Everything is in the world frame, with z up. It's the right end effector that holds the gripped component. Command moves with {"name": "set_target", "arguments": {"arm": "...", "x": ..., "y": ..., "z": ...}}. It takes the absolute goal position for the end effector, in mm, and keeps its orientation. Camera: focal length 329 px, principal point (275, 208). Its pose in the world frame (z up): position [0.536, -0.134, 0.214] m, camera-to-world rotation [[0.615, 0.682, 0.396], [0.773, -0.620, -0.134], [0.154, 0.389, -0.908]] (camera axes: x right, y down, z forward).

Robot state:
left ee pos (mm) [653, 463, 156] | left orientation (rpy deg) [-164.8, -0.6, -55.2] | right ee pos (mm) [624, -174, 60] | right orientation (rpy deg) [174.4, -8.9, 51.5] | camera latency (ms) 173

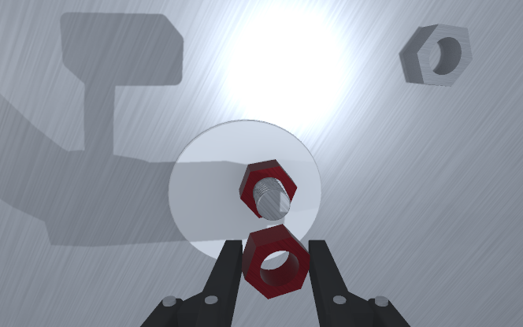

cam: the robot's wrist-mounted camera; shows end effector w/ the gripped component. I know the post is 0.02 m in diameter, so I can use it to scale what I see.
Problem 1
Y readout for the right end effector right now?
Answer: -174
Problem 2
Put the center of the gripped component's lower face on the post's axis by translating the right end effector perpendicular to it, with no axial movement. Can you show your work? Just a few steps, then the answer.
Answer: Now at [624, -174, 60]
Move by [-15, 17, 0]
x: 624 - 15 = 609
y: -174 + 17 = -157
z: 60 + 0 = 60
Answer: {"name": "set_target", "arguments": {"arm": "right", "x": 609, "y": -157, "z": 60}}
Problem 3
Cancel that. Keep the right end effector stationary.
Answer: {"name": "set_target", "arguments": {"arm": "right", "x": 624, "y": -174, "z": 60}}
